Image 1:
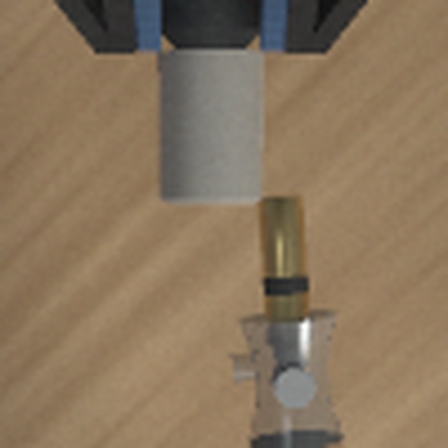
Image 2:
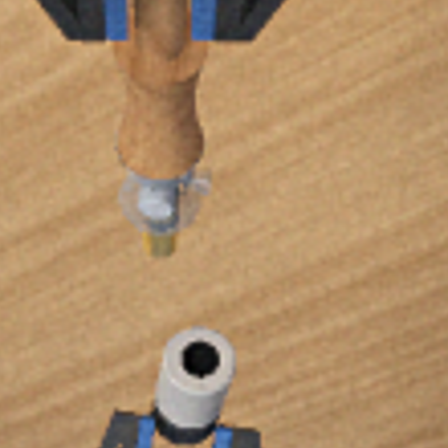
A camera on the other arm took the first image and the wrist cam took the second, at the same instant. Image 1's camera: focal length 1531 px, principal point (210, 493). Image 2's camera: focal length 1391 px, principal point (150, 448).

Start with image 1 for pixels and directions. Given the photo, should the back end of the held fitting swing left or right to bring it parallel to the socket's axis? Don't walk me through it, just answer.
Left

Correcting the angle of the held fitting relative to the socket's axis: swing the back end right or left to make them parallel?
Left

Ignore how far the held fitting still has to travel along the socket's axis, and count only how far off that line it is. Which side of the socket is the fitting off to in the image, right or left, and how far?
Right, 7.1 mm

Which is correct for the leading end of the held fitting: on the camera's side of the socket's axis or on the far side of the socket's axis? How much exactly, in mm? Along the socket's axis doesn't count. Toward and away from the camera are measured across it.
16.5 mm to the far side

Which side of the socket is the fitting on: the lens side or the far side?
the far side
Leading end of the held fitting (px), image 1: (279, 196)
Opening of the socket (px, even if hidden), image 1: (210, 201)
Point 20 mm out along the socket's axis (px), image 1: (210, 403)
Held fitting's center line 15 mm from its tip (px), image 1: (289, 334)
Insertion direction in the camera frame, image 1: [0.00, -0.97, -0.24]
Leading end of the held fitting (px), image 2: (160, 244)
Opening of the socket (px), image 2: (200, 359)
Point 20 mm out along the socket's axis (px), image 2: (217, 297)
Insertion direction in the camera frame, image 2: [-0.07, 0.32, 0.94]
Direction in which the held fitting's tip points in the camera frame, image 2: [0.01, 0.32, 0.95]
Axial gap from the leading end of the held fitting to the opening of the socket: 0.3 mm
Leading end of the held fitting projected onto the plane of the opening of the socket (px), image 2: (160, 245)
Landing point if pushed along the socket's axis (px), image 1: (279, 192)
